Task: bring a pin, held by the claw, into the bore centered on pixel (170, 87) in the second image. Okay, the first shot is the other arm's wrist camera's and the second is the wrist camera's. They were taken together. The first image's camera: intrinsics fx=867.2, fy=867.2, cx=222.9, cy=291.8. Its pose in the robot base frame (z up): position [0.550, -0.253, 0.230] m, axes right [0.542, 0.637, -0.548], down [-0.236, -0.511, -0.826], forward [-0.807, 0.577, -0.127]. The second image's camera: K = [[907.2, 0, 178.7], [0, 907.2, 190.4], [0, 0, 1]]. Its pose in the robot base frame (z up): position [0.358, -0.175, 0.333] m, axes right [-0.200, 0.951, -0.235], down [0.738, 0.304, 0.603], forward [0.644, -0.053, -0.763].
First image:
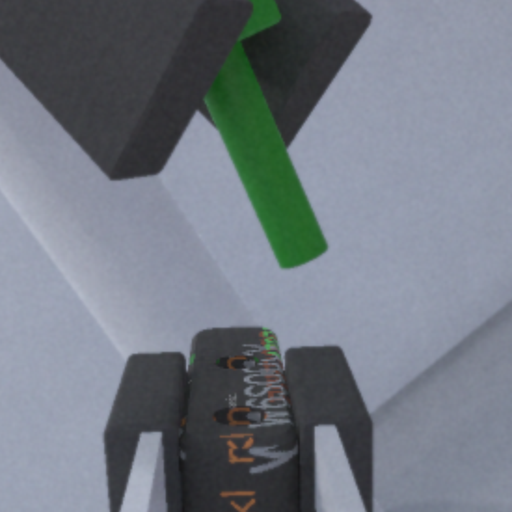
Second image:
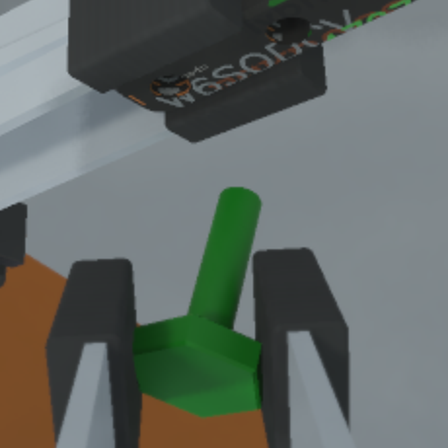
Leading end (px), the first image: [304, 256]
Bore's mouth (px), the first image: [240, 415]
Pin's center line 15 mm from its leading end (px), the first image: [261, 160]
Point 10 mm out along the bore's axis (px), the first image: [237, 347]
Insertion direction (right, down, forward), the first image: [0.04, 0.97, 0.22]
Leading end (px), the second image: [240, 201]
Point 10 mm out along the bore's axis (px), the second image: [173, 136]
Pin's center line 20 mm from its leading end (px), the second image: [216, 295]
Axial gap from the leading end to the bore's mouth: 21 mm
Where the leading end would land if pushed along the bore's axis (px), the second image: [231, 96]
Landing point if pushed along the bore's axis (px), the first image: [307, 397]
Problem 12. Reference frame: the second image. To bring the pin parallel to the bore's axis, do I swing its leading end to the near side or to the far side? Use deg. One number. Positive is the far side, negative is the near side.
-17
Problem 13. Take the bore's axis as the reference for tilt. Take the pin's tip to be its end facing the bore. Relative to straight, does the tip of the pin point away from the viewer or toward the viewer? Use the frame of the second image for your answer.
away
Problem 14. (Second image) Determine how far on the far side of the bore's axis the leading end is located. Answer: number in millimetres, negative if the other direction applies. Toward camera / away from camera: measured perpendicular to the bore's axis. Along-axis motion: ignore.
5
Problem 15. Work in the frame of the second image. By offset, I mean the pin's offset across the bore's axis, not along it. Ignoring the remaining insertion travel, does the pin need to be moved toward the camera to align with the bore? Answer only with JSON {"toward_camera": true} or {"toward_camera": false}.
{"toward_camera": true}
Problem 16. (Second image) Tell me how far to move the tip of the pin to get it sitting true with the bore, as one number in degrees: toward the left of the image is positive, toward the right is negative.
15°
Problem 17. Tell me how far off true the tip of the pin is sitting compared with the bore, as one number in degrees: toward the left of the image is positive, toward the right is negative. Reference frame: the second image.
-15°
